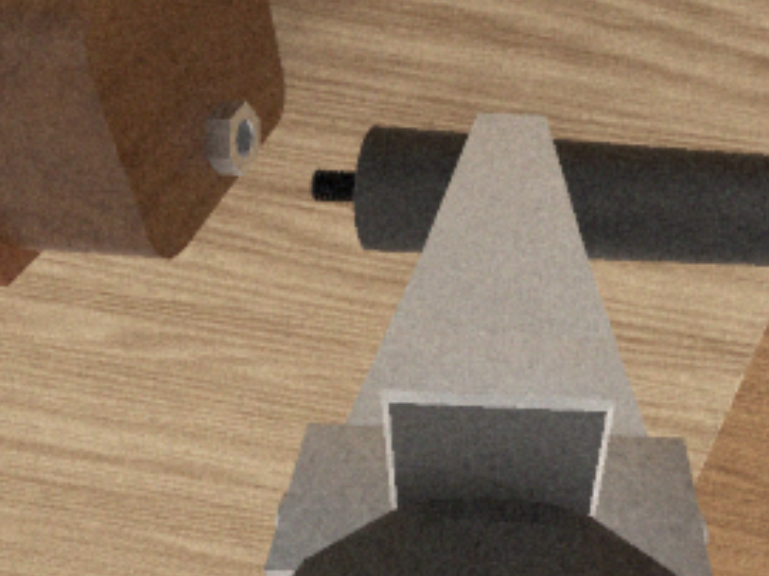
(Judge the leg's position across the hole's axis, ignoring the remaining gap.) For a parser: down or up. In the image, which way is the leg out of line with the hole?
down
